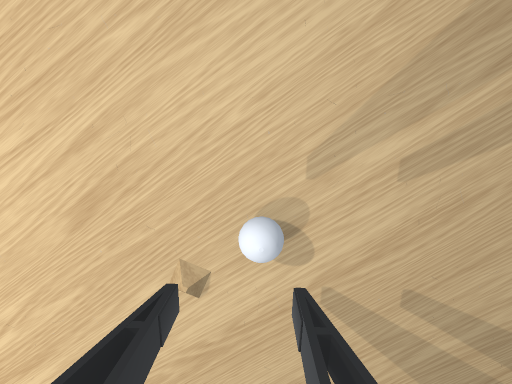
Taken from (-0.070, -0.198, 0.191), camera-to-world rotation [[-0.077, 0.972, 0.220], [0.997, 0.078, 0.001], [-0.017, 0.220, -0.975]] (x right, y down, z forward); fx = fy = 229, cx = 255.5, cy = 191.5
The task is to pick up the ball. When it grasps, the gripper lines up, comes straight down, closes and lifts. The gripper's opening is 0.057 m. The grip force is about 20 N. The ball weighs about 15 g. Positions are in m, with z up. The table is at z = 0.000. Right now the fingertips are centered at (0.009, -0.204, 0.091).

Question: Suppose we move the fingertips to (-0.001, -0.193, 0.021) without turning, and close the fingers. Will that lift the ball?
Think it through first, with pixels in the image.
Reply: Open fingertips: (223, 229) and (295, 231)
Their height above the table: 0.021 m
Way in: clear.
The fingers overlap it by 0.016 m from their tips.
Width at the pads: 0.035 m
Once gripped, the pads press on it about 15° from head-on.
Weight: about 15 g
Center of mass: (261, 239), 0.009 m horizontally from the middle of where it's gripped
The pads can hold that.
Answer: Yes.
